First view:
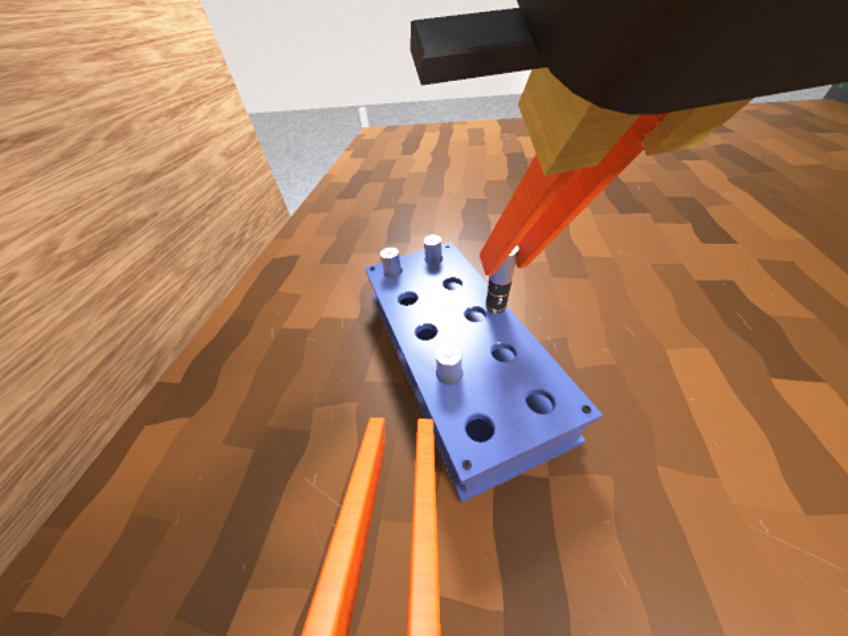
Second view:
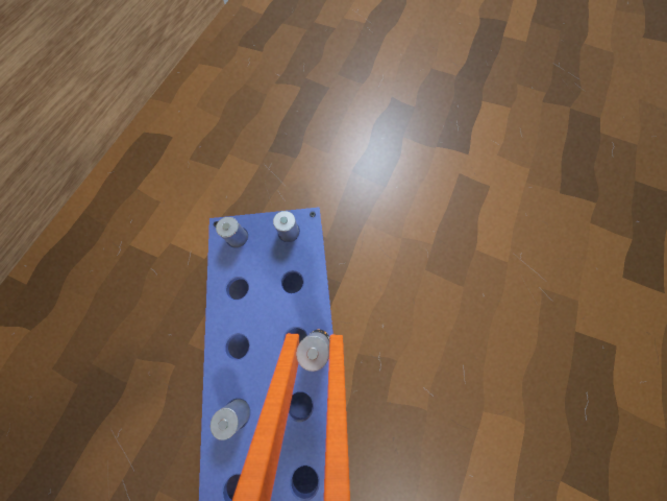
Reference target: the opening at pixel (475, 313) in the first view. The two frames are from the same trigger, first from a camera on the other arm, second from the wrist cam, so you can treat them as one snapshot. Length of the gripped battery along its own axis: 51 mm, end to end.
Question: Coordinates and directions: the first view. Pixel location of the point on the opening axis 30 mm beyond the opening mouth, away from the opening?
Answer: x=476, y=280
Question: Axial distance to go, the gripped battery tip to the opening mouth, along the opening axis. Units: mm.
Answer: 3.4 mm
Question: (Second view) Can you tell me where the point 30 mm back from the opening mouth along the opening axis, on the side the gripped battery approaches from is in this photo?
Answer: x=287, y=340
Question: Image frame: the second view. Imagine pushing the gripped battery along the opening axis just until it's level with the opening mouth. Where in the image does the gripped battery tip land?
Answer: x=319, y=341
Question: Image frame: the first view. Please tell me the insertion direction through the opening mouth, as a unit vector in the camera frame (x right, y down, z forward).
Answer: [0.09, 0.69, 0.72]
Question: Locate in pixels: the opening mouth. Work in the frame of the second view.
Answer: x=295, y=339
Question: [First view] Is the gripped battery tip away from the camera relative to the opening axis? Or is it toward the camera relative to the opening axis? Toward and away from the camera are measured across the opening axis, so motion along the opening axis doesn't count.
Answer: away
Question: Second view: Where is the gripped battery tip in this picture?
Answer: x=318, y=341
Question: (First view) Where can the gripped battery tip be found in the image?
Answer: x=495, y=305
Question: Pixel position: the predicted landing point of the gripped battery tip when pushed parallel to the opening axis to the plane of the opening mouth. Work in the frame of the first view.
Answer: x=495, y=309
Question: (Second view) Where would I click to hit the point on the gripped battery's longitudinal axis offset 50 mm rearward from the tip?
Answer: x=312, y=353
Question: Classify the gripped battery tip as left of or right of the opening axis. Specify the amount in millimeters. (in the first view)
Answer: right, 13.6 mm
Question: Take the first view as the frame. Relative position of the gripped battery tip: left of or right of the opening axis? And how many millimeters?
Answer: right, 13.6 mm
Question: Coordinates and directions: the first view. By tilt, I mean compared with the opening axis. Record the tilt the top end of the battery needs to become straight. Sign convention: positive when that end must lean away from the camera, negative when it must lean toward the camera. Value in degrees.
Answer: 4°
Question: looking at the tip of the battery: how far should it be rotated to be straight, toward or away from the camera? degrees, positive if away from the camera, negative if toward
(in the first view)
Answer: -4°
